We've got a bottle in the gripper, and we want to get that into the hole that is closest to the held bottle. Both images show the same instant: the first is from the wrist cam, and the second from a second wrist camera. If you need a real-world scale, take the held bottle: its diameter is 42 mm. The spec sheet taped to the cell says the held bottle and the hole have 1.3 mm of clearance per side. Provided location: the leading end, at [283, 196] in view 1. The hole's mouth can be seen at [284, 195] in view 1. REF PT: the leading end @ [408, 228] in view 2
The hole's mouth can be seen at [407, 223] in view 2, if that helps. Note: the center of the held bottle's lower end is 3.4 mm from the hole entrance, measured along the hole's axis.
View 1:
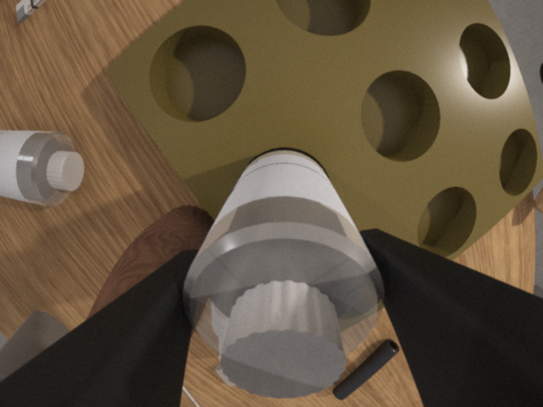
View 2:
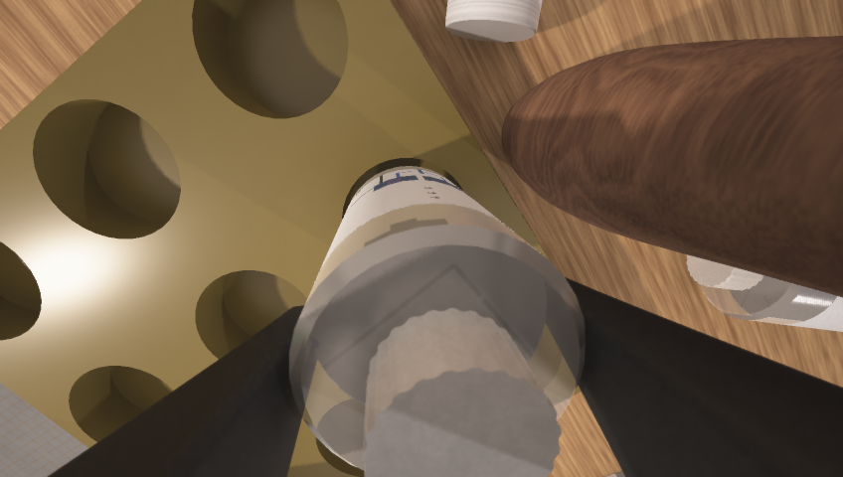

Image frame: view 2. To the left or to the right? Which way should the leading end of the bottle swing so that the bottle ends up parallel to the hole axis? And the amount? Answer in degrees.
4° right

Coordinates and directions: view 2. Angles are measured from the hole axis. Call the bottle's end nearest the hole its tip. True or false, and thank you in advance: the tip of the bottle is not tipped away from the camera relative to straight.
False

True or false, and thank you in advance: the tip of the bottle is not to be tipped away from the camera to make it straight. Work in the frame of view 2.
True

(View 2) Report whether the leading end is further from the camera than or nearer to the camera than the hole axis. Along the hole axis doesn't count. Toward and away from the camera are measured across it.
Further

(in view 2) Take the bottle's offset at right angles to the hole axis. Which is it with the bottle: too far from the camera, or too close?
Too far from the camera, 0.8 mm.

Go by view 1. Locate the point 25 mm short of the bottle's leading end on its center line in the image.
[283, 218]

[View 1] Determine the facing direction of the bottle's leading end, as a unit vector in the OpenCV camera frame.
[0.03, -0.34, 0.94]

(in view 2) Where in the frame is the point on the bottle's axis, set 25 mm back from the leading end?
[414, 252]

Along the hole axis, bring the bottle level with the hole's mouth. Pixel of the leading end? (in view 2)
[408, 225]

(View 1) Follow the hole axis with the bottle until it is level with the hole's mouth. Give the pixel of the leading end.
[283, 193]

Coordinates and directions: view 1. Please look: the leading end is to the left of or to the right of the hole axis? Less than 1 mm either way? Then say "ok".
ok
